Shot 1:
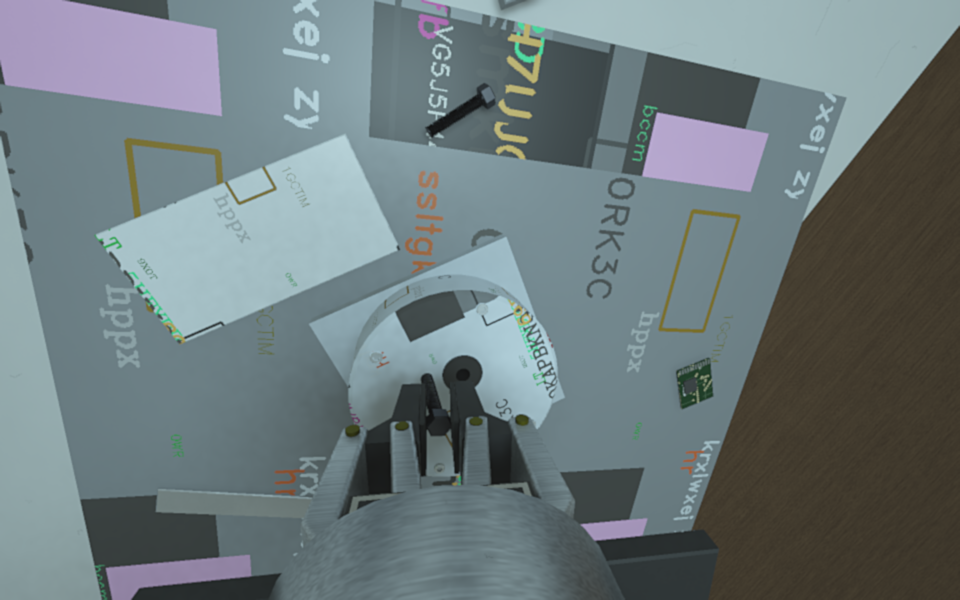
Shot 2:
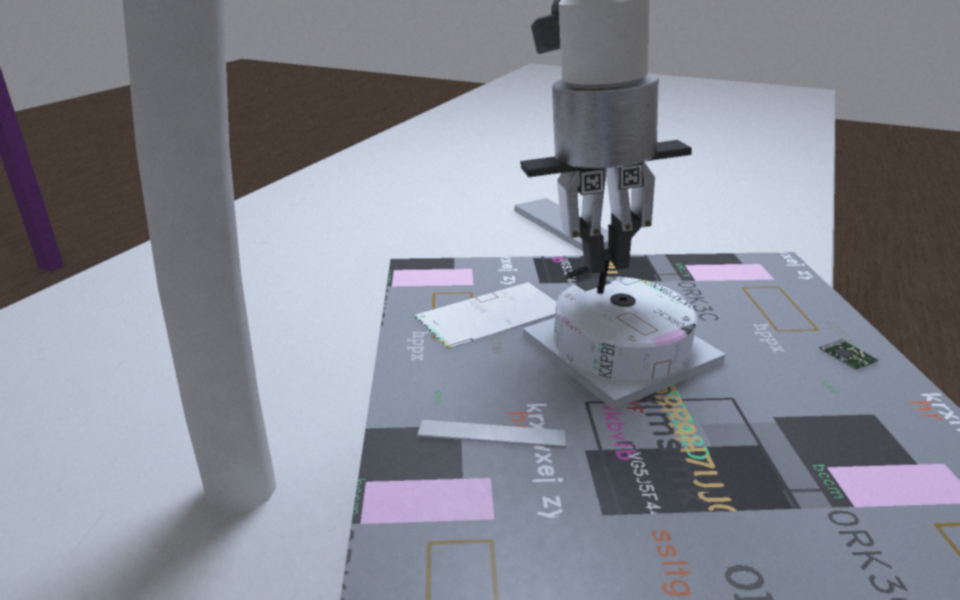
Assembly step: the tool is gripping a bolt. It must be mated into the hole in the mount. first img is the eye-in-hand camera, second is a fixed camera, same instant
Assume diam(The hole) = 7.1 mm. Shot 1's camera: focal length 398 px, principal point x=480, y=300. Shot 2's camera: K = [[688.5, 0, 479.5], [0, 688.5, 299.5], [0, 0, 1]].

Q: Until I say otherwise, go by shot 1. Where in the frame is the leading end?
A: x=426, y=378

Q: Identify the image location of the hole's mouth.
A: x=463, y=375

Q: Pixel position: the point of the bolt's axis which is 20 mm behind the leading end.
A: x=433, y=403

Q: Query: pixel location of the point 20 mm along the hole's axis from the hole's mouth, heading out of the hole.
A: x=470, y=397

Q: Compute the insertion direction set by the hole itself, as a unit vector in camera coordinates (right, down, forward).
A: [-0.21, -0.32, 0.93]

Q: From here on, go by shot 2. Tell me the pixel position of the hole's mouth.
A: x=623, y=298

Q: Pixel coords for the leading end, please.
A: x=600, y=292

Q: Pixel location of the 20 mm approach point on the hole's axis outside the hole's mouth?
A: x=625, y=275

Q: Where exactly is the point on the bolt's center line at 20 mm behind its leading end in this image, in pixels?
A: x=604, y=269

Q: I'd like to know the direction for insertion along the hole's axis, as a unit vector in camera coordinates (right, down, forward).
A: [-0.01, 0.87, 0.49]

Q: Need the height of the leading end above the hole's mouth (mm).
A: 5.3

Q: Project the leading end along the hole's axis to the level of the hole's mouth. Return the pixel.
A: x=599, y=298

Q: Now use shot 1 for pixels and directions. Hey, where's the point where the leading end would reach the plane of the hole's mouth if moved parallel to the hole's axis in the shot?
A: x=425, y=372

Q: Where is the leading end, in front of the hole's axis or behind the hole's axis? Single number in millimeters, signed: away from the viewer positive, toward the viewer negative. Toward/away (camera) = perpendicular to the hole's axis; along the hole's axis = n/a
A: -6.8

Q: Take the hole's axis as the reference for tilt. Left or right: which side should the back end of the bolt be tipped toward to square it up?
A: Left

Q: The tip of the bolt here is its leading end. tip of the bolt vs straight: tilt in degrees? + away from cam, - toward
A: -3°

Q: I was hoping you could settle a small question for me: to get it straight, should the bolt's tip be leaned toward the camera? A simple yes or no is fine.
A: No
